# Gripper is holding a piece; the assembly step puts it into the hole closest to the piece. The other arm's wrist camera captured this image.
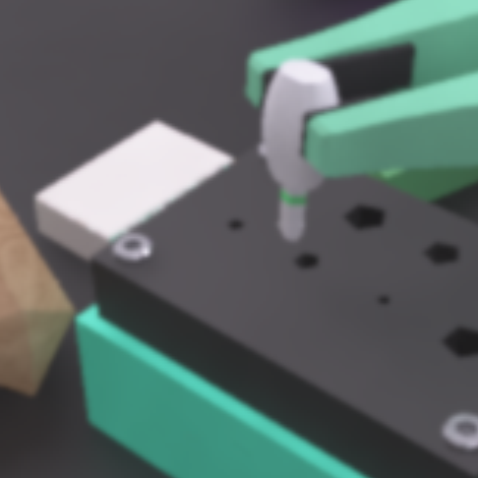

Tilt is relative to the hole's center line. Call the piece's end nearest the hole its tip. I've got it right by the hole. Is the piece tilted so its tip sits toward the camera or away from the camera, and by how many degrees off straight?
Tip toward the camera, 2.6°

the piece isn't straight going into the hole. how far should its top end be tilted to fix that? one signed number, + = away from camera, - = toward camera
-2.6°

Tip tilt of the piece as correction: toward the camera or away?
As correction, the tip should be tilted 2.6° away from the camera.

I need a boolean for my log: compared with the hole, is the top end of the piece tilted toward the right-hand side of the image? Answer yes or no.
yes

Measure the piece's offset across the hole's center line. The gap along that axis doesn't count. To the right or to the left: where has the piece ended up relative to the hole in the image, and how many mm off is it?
To the left, 2.5 mm

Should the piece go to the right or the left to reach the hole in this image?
The right
